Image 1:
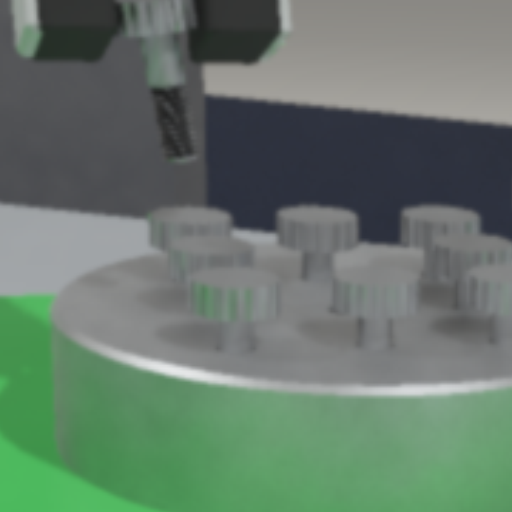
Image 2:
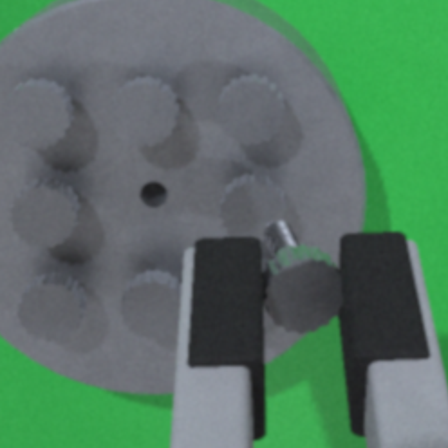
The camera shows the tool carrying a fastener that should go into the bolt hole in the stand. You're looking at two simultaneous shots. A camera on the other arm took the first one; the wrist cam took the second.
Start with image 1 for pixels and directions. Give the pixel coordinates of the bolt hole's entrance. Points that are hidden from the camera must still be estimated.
(344, 309)
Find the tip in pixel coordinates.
(181, 158)
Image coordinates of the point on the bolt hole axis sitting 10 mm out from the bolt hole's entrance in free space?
(345, 240)
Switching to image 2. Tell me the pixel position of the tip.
(277, 233)
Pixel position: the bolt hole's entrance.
(153, 194)
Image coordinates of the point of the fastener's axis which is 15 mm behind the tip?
(296, 274)
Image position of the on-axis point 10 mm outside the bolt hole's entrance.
(147, 216)
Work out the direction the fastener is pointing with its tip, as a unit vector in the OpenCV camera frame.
[-0.18, -0.21, 0.96]
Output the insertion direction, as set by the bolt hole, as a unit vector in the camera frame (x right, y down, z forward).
[-0.02, -0.22, 0.98]
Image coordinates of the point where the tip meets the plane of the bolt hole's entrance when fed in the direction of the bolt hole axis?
(274, 183)
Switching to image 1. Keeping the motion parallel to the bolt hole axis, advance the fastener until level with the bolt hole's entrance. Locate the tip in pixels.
(184, 316)
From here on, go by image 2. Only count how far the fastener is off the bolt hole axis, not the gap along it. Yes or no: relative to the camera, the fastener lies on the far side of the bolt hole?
No
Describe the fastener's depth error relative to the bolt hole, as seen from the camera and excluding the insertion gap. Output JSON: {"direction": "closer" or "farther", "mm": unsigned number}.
{"direction": "closer", "mm": 4.9}
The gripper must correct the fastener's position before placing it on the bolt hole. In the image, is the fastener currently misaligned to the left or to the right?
To the right
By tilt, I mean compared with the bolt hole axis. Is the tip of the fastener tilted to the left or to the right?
The tip is tilted to the left.
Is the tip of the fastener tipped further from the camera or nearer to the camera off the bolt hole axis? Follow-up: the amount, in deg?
Further, 1°
